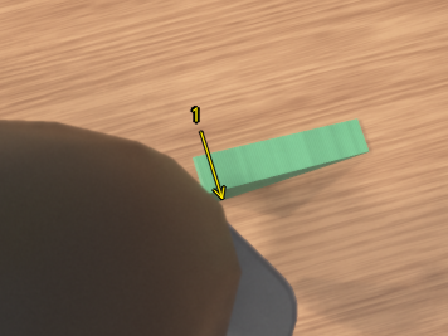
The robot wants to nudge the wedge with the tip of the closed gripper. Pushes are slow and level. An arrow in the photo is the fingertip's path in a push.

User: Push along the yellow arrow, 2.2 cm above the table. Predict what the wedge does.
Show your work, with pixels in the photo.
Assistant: The push goes from [201, 132] to [222, 198].
In the photo, it goes mostly down.
The center of mass is at [262, 164].
The push's line passes left of the center of mass.
Pushing down, left of the center of mass, turns it counterclockwise.
Answer: It slides, and turns counterclockwise by about 35° (seen from above).
